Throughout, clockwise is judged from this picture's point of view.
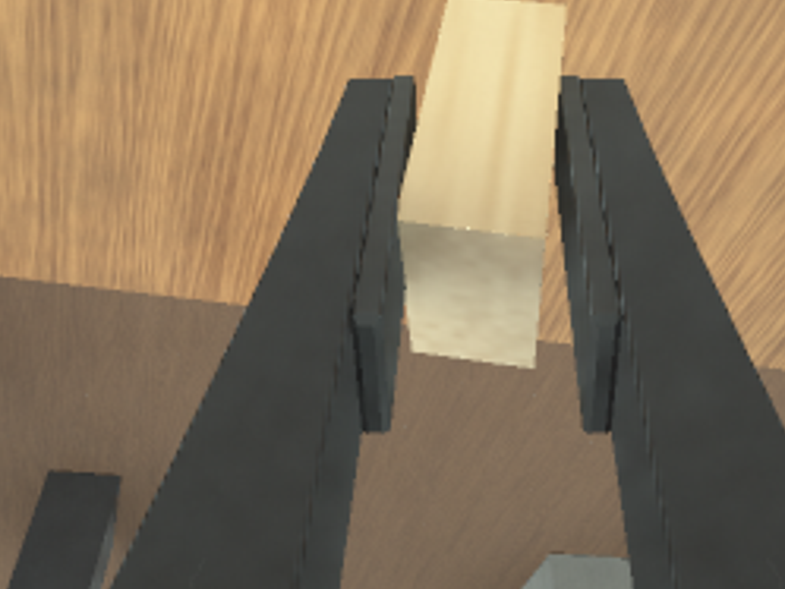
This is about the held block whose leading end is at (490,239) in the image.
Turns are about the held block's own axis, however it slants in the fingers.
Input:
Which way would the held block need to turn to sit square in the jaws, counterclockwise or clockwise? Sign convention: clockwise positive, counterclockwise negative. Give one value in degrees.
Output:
-8
